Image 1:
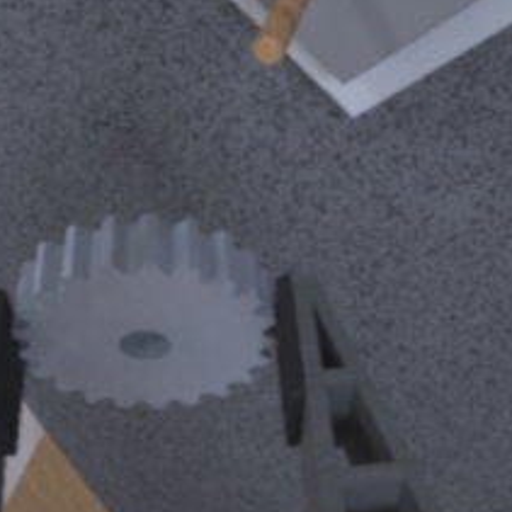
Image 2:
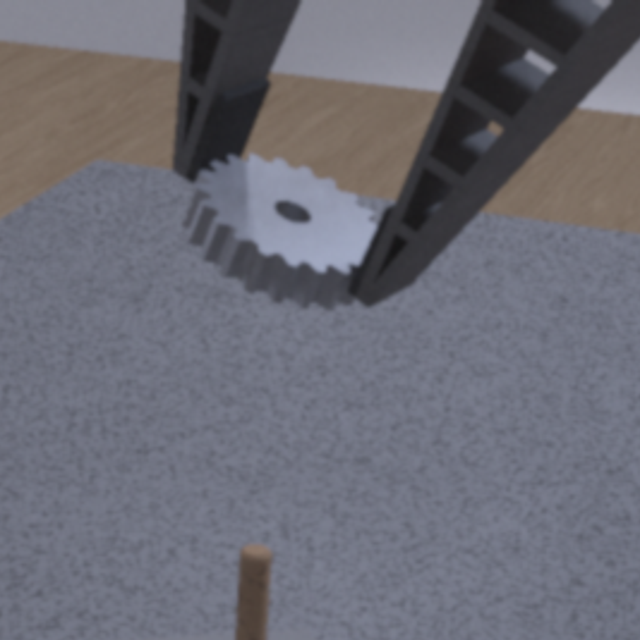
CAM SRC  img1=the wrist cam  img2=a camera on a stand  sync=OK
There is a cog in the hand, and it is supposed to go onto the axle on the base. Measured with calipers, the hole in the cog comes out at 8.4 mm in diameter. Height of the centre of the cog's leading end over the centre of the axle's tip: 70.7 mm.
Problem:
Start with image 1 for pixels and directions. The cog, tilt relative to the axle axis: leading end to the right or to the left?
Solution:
left
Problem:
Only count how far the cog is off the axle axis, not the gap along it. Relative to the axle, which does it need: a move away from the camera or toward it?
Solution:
away
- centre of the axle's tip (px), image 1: (266, 53)
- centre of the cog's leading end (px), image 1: (145, 297)
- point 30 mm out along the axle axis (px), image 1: (223, 142)
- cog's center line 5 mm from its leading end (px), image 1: (145, 322)
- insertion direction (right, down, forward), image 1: [0.32, -0.60, 0.74]
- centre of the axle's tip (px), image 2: (256, 549)
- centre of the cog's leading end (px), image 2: (276, 249)
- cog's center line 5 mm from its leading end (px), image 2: (285, 229)
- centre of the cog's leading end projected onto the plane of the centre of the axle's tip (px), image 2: (259, 547)
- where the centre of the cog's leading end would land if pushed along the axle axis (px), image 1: (267, 49)
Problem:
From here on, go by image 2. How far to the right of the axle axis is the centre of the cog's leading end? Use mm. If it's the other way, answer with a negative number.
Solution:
0.7
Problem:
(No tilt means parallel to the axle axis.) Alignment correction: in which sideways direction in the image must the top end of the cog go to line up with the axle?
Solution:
Left
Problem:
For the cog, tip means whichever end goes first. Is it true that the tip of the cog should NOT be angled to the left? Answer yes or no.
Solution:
yes
